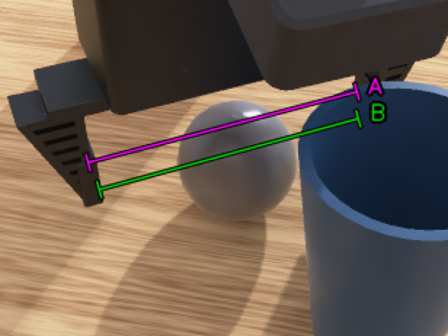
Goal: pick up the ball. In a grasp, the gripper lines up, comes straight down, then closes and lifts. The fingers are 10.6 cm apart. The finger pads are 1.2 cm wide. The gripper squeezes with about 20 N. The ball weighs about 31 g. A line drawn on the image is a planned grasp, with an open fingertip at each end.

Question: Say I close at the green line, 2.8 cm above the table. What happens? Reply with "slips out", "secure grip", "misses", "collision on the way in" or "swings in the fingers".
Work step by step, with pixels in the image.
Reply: Open fingertips: [99, 189] and [358, 118]
Way in: clear.
The fingers overlap it by 1.8 cm from their tips.
Width at the pads: 4.4 cm
Once gripped, the pads press on it about 10° from head-on.
Weight: about 31 g
Center of mass: [237, 160], 0.1 cm horizontally from the middle of where it's gripped
The pads can hold that.
Answer: secure grip
